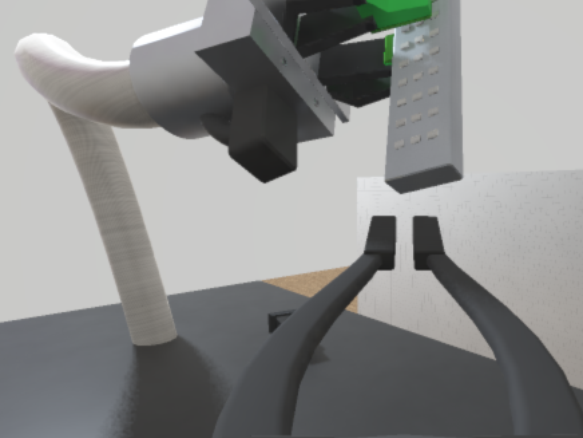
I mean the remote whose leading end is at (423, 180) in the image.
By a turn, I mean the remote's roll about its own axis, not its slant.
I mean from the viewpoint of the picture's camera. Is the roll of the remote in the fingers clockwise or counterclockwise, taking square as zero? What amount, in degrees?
Counterclockwise, 12°

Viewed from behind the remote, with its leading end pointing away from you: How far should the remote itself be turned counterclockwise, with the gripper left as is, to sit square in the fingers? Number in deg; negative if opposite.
+12
